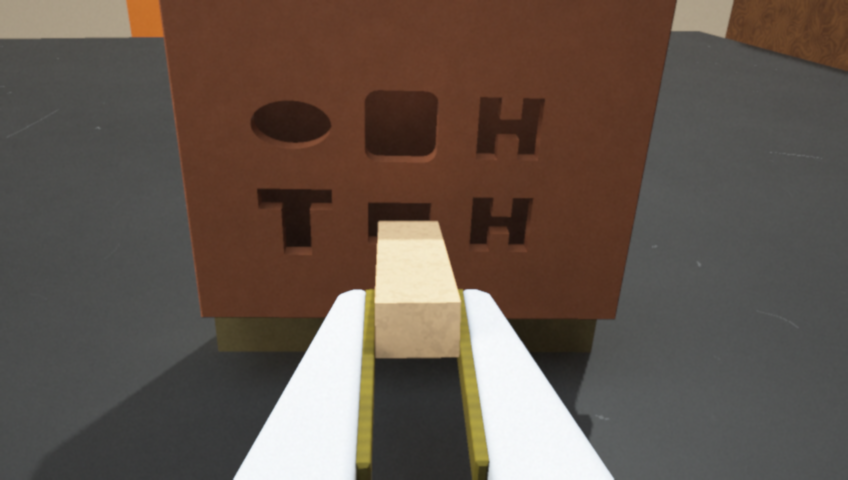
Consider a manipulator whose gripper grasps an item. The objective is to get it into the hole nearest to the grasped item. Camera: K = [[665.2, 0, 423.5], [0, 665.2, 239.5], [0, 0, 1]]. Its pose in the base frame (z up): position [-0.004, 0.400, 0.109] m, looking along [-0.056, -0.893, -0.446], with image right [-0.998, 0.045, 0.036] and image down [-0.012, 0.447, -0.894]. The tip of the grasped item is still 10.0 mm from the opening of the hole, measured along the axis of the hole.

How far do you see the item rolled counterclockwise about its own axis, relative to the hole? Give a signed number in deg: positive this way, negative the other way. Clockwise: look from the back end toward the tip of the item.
+1
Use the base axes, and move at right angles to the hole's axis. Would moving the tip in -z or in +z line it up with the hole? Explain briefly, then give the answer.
Move right ≈ -1.7 mm, along [-1.00, 0.00, 0.06]
Move away from the camera ≈ 0.7 mm, along [-0.06, 0.00, -1.00]
z: -1.7 × 0.06 + 0.7 × -1.0 = -0.8 mm
Final answer: -z
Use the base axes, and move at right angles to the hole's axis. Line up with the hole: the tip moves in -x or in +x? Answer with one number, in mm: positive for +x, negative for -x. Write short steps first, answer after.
Move right ≈ -1.7 mm, along [-1.00, 0.00, 0.06]
Move away from the camera ≈ 0.7 mm, along [-0.06, 0.00, -1.00]
x: -1.7 × -1.0 + 0.7 × -0.06 = 1.7 mm
Final answer: +1.7
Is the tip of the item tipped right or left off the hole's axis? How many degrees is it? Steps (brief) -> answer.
Tip at (408, 241)
30 mm back along its center line: (413, 294)
If it were straight, that would be at (412, 324)
The difference has a component of 2.4 px right
At about 6.18 px/mm, that's 2.4 / 6.18 = 0.4 mm
Its back end leans asin(0.4 / 30) = 1° that way, so its tip points left
Final answer: Left, 1°
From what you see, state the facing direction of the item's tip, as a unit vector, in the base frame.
[0.00, -0.98, -0.18]
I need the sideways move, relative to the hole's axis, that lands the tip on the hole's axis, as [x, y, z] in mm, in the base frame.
[1.7, 0.0, -0.8]
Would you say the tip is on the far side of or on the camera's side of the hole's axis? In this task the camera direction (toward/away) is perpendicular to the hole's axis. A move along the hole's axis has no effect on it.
Camera's side
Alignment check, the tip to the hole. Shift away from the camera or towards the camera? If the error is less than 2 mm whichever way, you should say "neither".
neither
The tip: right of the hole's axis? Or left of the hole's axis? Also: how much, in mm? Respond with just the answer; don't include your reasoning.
Right, 1.7 mm
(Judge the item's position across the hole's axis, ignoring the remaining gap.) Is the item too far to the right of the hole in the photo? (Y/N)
Y
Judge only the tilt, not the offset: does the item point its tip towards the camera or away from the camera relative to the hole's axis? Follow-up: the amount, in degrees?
Away, 10°
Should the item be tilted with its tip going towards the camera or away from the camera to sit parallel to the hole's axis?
Towards
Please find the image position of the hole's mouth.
(399, 223)
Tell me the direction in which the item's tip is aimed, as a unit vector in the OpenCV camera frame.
[-0.05, -0.28, 0.96]
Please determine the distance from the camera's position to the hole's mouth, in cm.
14.5 cm
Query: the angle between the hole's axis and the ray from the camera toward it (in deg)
25°
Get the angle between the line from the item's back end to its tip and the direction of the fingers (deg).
15°
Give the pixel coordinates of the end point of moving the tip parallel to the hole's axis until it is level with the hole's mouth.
(407, 220)
